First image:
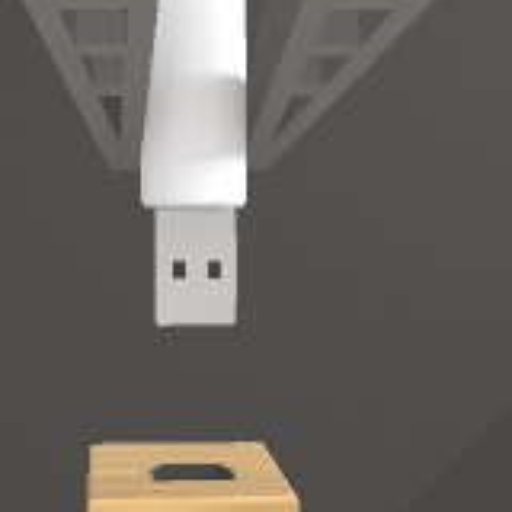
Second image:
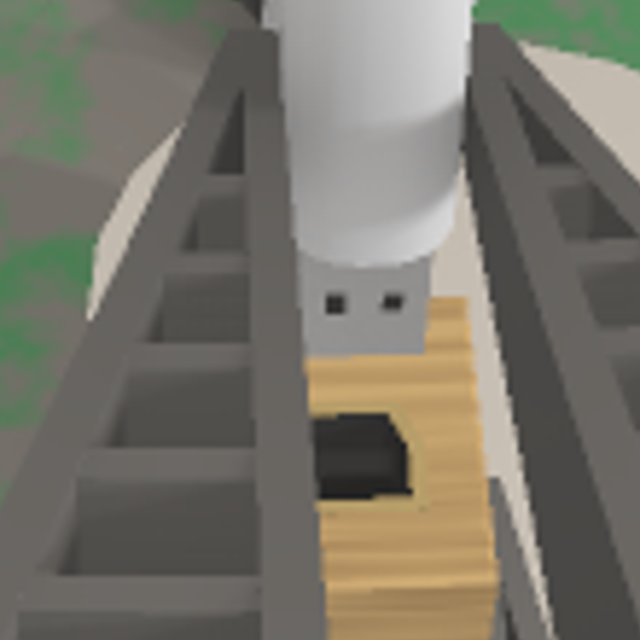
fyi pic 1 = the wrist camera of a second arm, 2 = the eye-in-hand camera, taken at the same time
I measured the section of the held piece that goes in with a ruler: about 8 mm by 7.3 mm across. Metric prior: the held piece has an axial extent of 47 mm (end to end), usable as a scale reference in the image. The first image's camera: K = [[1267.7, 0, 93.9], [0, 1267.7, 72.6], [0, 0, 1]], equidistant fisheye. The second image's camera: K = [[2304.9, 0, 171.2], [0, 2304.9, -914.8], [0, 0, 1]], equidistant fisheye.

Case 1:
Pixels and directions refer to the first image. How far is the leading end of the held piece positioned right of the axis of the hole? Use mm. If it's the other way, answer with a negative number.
0.1
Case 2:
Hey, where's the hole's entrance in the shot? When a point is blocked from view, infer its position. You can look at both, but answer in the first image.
(191,472)
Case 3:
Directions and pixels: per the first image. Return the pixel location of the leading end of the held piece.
(193,321)
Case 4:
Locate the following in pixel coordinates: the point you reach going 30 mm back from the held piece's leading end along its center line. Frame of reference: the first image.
(192,32)
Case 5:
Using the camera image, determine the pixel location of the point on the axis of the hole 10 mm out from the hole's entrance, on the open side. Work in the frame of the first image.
(192,378)
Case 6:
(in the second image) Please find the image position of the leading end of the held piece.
(358,316)
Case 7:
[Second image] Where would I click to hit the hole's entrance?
(347,456)
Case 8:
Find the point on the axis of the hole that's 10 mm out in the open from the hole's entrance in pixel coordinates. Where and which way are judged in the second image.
(352,371)
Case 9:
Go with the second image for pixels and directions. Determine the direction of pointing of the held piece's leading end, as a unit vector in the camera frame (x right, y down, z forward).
[0.01, 0.94, 0.33]
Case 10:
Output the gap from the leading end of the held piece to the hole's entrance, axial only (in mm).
16.0 mm
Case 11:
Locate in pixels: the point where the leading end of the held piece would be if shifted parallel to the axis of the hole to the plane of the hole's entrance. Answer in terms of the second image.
(349,456)
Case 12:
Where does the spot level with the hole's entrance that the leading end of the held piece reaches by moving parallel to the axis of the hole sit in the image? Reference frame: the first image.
(192,472)
